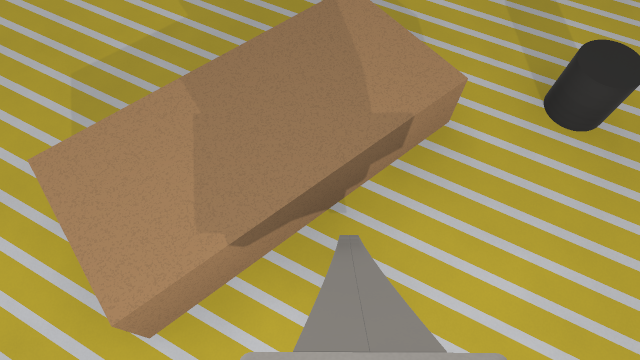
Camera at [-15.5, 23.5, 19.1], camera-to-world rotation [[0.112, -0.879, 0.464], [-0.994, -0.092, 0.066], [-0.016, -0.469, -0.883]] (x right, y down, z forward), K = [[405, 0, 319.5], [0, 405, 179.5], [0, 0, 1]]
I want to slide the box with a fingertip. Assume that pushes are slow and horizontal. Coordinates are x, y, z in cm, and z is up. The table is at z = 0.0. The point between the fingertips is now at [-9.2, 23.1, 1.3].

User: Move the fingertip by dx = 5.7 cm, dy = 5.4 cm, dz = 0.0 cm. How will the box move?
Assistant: It slides along with almost no turn.

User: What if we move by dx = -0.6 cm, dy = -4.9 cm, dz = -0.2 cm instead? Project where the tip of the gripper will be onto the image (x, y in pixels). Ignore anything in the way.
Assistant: [457, 267]
